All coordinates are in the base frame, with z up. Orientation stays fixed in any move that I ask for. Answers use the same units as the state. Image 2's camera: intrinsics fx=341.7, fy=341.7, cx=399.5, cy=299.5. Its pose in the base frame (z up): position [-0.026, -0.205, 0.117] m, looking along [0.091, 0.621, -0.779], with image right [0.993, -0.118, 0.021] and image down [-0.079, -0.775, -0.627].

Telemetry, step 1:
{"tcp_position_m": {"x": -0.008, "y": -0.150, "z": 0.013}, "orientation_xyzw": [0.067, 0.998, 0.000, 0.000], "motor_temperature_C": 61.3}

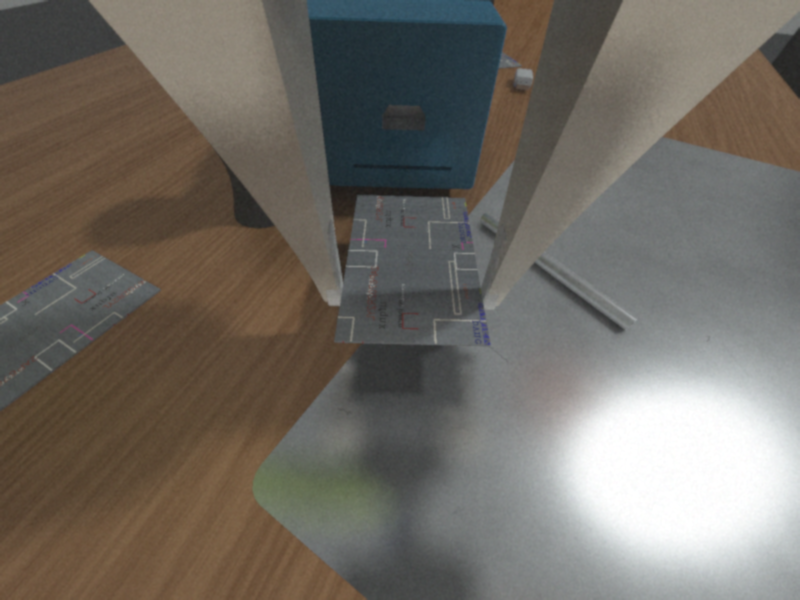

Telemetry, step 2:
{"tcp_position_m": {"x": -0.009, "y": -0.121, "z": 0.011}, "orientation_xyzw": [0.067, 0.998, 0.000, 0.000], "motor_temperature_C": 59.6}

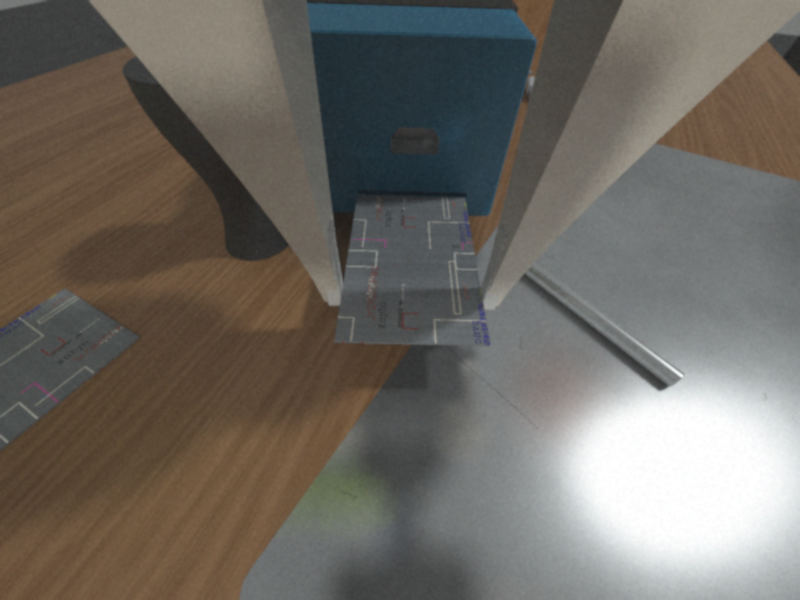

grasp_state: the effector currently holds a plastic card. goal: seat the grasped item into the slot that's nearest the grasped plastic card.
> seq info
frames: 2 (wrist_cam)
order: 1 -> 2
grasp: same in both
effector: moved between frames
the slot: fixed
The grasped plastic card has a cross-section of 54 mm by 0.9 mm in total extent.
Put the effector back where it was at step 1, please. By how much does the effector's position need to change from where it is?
{"x": 0.001, "y": -0.029, "z": 0.002}
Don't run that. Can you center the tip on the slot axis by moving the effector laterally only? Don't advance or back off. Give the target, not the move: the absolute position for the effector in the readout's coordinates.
{"x": -0.009, "y": -0.121, "z": 0.011}
